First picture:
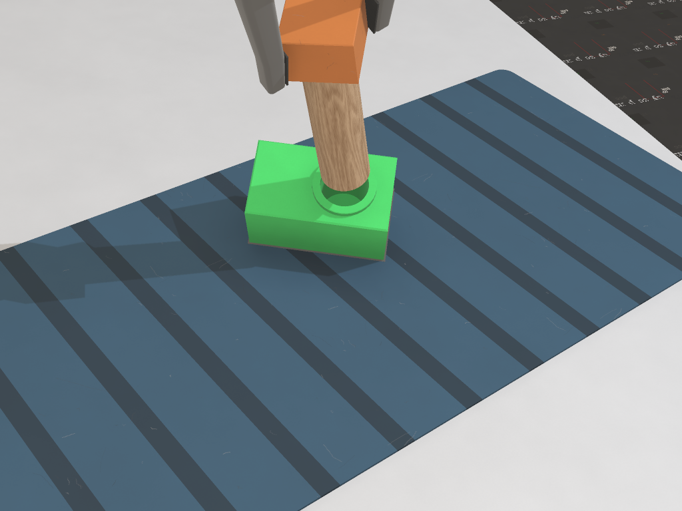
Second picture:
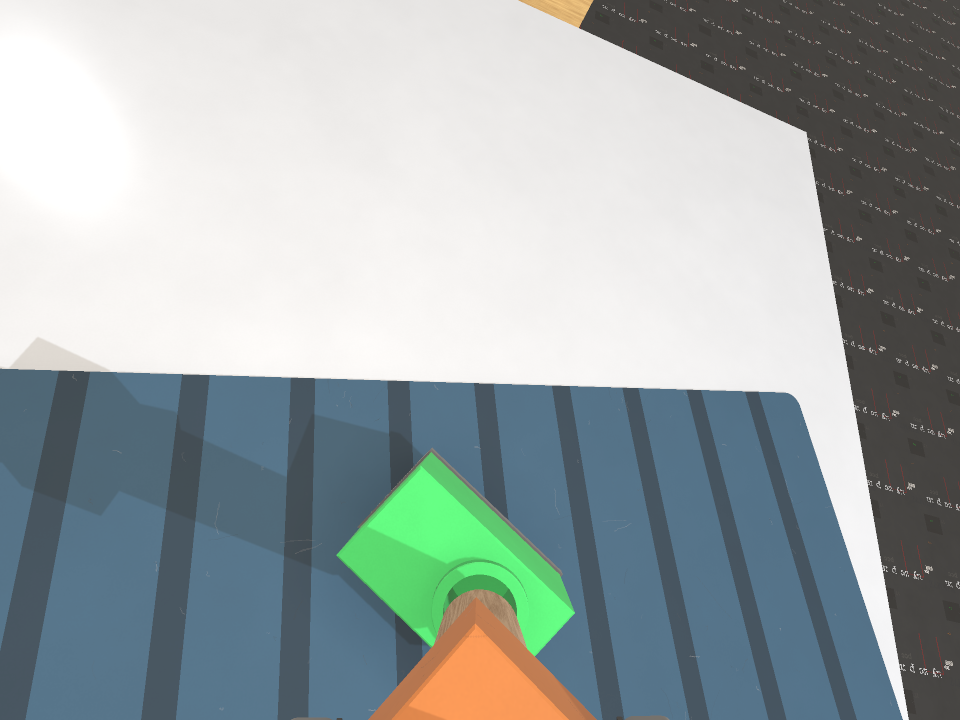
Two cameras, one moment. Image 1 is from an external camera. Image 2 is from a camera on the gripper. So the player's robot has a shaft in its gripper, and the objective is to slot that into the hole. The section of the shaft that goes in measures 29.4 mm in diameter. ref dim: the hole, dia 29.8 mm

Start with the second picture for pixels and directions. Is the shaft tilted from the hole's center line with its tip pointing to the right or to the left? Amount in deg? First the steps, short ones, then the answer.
Tip at (479, 631)
50 mm back along its center line: (479, 671)
If it were straight, that would be at (478, 712)
The difference has a component of 0.7 px to the right
At about 3.55 px/mm, that's 0.7 / 3.55 = 0.2 mm
Its tail end leans asin(0.2 / 50) = 0° that way
So: 0 degrees

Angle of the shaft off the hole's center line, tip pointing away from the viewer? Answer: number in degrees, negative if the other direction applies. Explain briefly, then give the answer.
Tip at (479, 631)
50 mm back along its center line: (479, 671)
If it were straight, that would be at (478, 712)
The difference has a component of 38.3 px toward the viewer
At about 3.64 px/mm, that's 38.3 / 3.64 = 10.5 mm
Its tail end leans asin(10.5 / 50) = 12° that way, so its tip points away from the viewer
So: +12

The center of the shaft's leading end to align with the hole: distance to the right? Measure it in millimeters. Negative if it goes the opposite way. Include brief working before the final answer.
Tip at (479, 631), hole at (479, 612)
Gap along the axis ≈ 17.6 mm
Pushed straight in, it lands at (480, 612)
Its miss has a component of 0.1 px to the right
Scale that way ≈ 2.49 px/mm
Offset = 0.1 / 2.49 = 0.0 mm
So: 0.0
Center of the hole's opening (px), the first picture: (344, 184)
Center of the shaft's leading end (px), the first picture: (345, 171)
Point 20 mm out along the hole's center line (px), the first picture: (345, 169)
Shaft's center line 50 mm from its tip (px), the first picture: (336, 116)
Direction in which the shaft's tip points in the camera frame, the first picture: [0.10, 0.53, 0.84]
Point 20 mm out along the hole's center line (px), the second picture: (479, 634)
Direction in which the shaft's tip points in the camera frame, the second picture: [0.00, 0.25, 0.97]
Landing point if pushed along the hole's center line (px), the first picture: (344, 184)
